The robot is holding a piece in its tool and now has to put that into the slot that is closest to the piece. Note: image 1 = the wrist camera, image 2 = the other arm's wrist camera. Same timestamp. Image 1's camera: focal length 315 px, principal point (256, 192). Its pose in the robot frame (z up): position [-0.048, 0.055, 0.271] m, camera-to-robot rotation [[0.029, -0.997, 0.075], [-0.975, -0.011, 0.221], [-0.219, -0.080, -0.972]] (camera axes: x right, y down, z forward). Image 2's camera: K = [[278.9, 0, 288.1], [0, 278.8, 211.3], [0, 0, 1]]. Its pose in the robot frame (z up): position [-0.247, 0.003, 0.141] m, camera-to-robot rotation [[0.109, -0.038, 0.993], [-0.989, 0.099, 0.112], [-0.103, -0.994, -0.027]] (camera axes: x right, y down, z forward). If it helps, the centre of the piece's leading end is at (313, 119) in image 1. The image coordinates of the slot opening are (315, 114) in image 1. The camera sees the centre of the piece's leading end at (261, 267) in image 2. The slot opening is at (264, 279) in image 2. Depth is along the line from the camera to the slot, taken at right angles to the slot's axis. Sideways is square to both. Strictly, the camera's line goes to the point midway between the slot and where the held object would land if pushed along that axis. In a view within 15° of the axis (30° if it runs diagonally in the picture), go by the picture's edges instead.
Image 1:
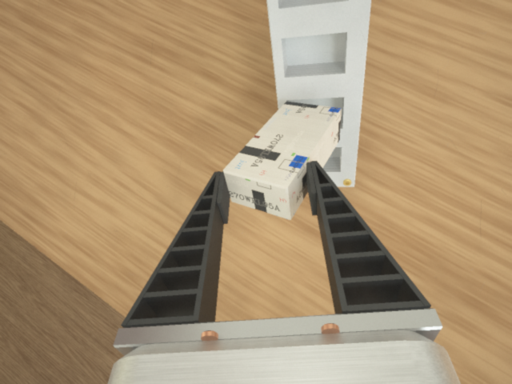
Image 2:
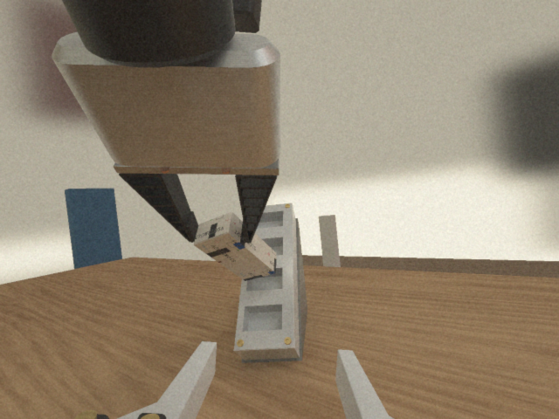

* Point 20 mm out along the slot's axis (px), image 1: (313, 132)
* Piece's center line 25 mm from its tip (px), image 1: (296, 142)
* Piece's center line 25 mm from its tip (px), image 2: (246, 255)
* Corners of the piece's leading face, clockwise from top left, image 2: (248, 262), (276, 254), (275, 272), (246, 280)
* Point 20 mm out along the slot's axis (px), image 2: (260, 269)
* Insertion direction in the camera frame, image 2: [0.15, 0.63, 0.76]
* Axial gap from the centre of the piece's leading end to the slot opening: 14 mm
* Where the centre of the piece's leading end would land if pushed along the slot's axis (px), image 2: (264, 274)
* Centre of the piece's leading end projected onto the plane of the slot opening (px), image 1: (314, 107)

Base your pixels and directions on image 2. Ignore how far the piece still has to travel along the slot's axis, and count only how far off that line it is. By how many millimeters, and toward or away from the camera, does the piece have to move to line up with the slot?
5 mm toward the camera.

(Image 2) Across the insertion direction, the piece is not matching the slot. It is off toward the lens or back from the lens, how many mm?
Back from the lens, 5 mm.

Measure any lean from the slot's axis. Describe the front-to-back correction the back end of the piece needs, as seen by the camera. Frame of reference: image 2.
Leaning toward the camera

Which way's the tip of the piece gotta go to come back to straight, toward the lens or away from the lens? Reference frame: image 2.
Away

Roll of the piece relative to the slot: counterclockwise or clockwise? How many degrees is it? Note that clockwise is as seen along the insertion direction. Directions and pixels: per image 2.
0°

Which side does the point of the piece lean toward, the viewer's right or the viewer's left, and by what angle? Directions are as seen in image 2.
The viewer's right, 18°

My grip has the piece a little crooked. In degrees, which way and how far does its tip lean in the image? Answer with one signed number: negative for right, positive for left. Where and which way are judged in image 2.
-18°

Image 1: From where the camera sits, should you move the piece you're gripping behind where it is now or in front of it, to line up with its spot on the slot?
Behind

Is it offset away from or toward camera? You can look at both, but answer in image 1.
Toward

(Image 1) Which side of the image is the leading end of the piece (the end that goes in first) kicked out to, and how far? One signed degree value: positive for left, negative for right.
-20°

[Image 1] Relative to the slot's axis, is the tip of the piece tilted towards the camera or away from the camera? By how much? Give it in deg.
1° towards

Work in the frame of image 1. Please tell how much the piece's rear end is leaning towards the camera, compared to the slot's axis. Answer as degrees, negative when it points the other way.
-1
